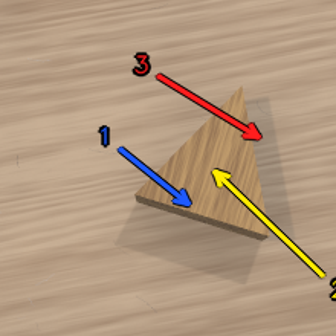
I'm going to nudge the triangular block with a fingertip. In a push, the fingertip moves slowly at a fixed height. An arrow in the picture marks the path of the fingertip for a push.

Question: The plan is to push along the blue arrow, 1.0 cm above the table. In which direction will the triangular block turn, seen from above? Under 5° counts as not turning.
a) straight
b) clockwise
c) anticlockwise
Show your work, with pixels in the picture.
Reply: The push goes from [120, 149] to [188, 203].
In the picture, it goes mostly right.
The center of mass is at [213, 176].
The push's line passes below the center of mass.
Pushing right, below the center of mass, turns it counterclockwise.
Answer: c
